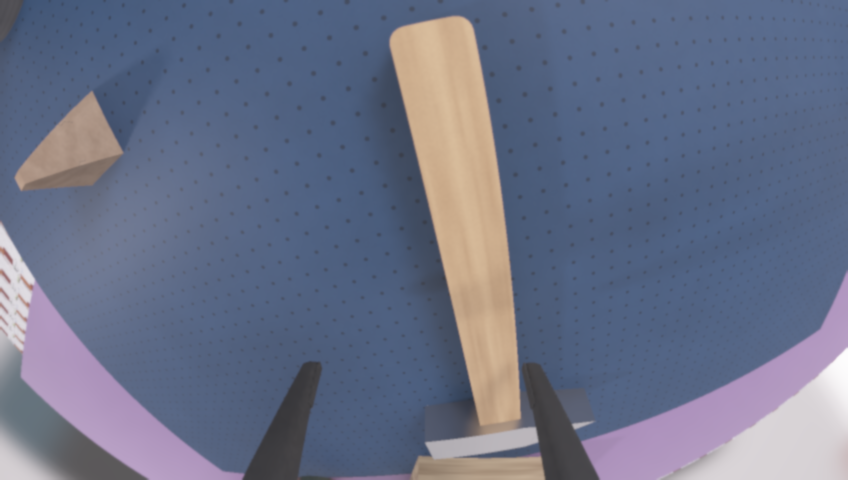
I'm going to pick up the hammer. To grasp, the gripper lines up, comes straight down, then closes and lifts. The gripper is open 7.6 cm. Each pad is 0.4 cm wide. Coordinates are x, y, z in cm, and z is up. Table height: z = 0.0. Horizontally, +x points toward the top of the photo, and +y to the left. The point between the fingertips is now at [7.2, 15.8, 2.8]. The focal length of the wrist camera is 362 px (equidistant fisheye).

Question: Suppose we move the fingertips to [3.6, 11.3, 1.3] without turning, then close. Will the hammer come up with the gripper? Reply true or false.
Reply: true

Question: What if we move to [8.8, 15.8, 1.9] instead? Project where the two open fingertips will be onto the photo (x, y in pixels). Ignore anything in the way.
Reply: [318, 317] and [525, 318]

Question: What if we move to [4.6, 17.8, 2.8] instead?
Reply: [291, 398] and [465, 405]
